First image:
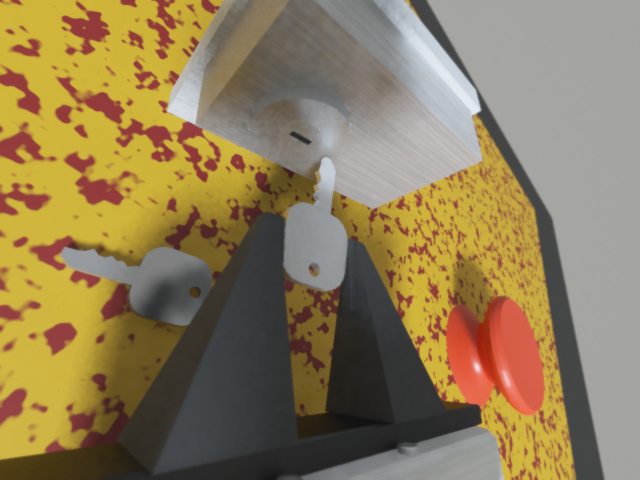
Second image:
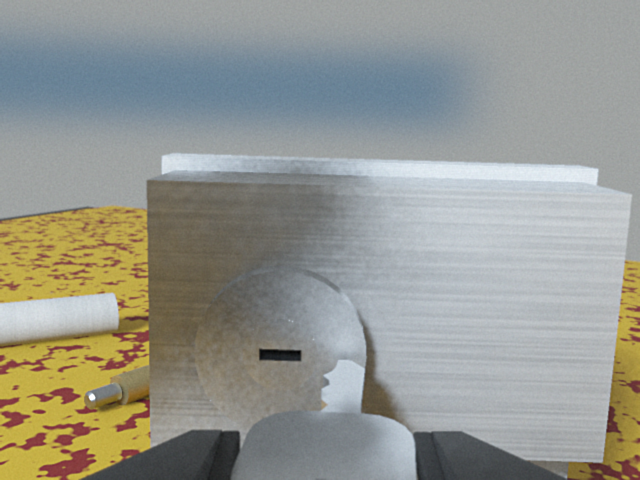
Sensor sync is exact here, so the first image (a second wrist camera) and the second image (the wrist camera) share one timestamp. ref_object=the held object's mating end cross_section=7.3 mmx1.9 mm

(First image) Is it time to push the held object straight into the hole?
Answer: Not yet. Tilt the held object's back end 7.9 degrees to the right, pivoting on its tip. Shift the held object 7.9 mm to the left and 8.2 mm toward the viewer. Then slide it straight in.
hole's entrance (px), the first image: (300, 138)
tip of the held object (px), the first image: (326, 159)
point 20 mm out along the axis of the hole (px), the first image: (300, 196)
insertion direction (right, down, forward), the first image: [-0.02, -0.93, 0.37]
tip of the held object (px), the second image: (344, 365)
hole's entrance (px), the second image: (280, 355)
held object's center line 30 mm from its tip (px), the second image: (326, 464)
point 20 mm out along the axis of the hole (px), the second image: (271, 401)
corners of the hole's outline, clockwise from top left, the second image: (259, 348), (301, 349), (301, 361), (259, 360)
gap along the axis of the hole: 1.9 mm
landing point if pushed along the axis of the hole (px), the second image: (344, 361)
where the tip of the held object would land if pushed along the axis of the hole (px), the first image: (326, 154)
